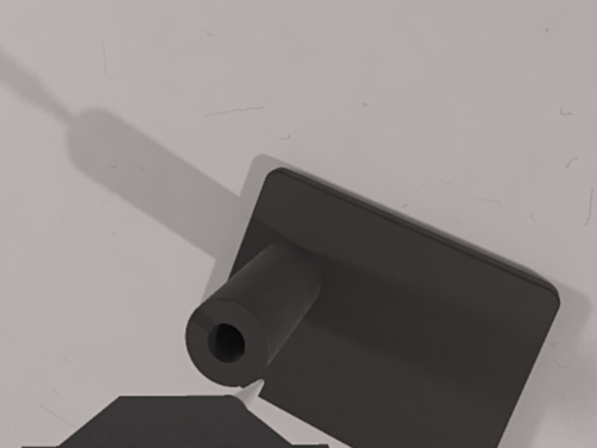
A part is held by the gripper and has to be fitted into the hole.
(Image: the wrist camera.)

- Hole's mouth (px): (226, 343)
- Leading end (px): (261, 382)
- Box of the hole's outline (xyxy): [207, 323, 245, 363]
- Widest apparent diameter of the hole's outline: 42 px
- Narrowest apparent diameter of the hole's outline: 36 px
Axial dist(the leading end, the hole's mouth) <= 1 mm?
No
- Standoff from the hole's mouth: 5.4 mm
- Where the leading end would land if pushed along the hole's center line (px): (268, 372)
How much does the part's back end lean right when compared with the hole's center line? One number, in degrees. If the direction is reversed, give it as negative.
0
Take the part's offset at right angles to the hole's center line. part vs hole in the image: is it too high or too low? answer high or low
low
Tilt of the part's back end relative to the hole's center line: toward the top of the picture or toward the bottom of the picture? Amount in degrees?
Up, 6 deg
